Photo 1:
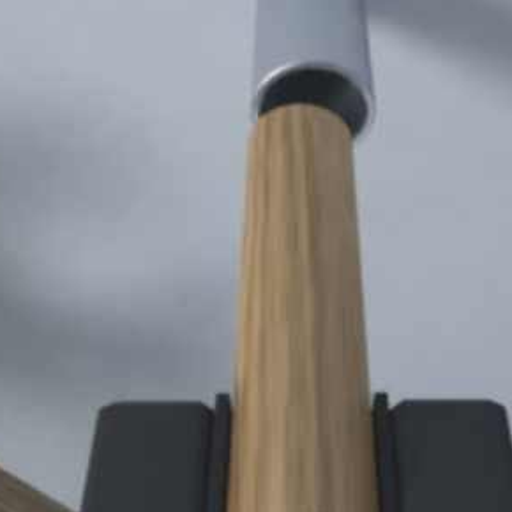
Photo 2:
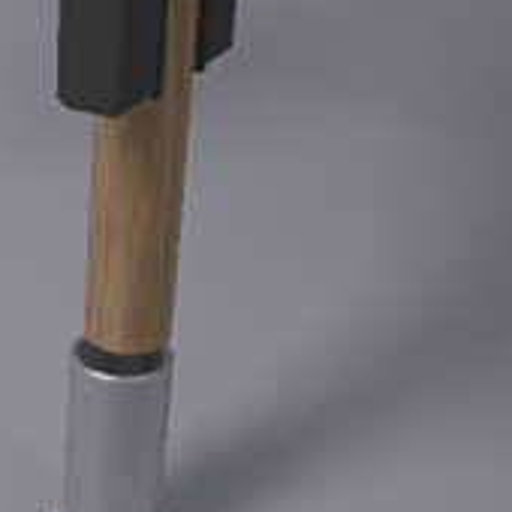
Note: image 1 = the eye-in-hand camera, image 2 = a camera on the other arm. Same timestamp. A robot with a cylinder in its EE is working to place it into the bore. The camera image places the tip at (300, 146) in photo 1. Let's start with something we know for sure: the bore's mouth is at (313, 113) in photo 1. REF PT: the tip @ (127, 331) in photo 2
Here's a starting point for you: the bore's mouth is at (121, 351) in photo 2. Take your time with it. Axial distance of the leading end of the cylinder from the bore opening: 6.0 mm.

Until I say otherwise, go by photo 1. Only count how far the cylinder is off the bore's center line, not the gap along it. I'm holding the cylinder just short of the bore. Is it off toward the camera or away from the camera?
It's off away from the camera.
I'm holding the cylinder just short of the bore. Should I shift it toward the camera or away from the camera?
I should shift it toward the camera.
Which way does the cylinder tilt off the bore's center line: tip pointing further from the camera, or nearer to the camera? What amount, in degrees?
0°
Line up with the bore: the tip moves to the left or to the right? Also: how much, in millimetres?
right, 2.2 mm
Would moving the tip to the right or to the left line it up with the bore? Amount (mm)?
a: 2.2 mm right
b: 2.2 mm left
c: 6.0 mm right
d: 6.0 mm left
a
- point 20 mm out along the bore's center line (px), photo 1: (315, 197)
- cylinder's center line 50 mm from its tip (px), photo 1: (302, 414)
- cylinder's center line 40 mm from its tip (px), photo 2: (140, 131)
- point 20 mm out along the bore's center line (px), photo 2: (127, 258)
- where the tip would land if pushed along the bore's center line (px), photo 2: (125, 359)
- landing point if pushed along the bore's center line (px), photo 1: (299, 122)
